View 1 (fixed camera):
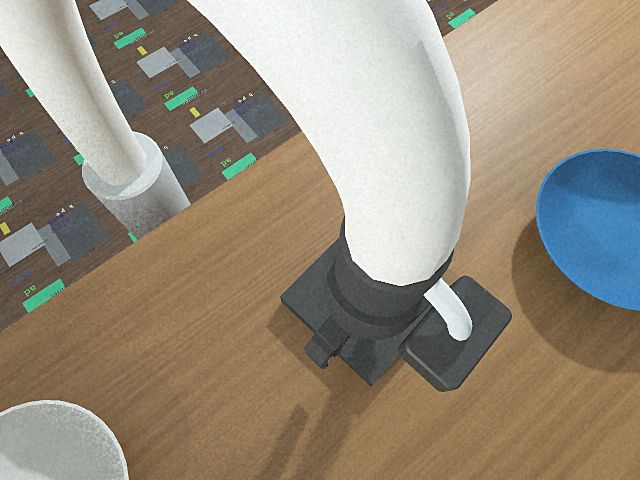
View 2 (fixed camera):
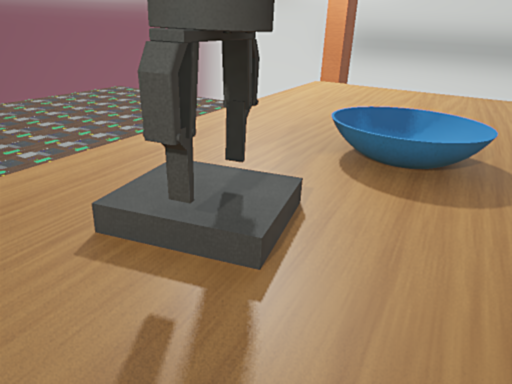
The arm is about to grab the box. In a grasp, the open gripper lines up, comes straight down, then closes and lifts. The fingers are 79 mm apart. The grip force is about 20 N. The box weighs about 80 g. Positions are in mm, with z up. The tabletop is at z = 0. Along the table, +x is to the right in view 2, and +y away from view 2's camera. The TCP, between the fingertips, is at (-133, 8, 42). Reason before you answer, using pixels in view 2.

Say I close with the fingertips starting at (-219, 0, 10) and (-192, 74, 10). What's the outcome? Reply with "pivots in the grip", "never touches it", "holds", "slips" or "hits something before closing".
Open fingertips: (88, 218) and (151, 181)
Their height above the table: 10 mm
Way in: a finger hits the box at (153, 168).
Answer: hits something before closing
